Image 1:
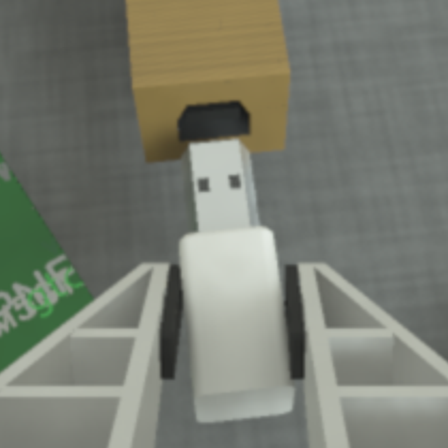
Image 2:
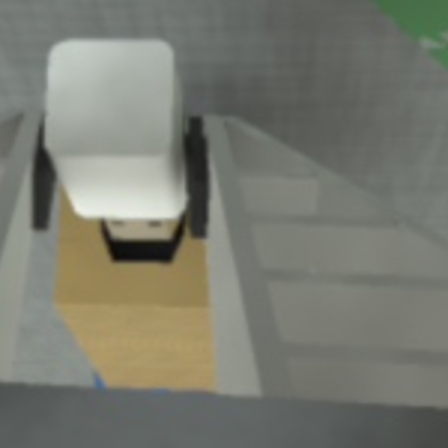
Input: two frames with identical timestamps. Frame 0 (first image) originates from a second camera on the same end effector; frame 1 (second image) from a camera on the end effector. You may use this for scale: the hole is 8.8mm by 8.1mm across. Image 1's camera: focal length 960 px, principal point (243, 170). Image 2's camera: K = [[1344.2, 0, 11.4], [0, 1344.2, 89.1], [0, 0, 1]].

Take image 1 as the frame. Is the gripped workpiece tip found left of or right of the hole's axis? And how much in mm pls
0.4 mm left
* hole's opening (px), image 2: (142, 224)
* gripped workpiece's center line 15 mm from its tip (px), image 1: (228, 273)
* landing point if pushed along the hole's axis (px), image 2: (146, 216)
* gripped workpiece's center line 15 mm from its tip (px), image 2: (127, 156)
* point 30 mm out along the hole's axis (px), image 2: (110, 120)
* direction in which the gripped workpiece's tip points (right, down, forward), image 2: [0.18, 0.36, 0.92]
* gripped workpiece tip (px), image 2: (142, 203)
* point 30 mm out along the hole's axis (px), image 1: (243, 365)

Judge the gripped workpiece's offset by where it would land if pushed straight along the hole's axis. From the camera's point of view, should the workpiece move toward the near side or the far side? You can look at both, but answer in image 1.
Toward the near side.
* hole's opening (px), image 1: (213, 121)

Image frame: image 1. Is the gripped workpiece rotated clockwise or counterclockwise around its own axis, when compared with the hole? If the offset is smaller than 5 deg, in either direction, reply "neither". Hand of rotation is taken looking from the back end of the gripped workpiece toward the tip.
neither
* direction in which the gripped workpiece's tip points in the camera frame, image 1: [-0.12, -0.86, 0.50]
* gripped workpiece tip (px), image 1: (214, 156)
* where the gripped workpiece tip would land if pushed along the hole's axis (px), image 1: (211, 125)
